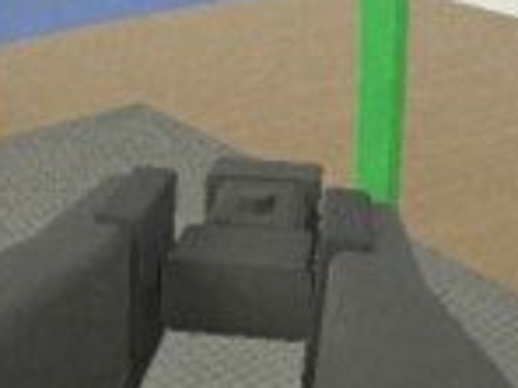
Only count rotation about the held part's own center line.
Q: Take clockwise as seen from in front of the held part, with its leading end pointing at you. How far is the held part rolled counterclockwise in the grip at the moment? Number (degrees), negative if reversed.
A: -2.3
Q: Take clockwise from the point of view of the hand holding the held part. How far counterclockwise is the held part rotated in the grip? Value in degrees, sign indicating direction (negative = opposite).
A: 2.3
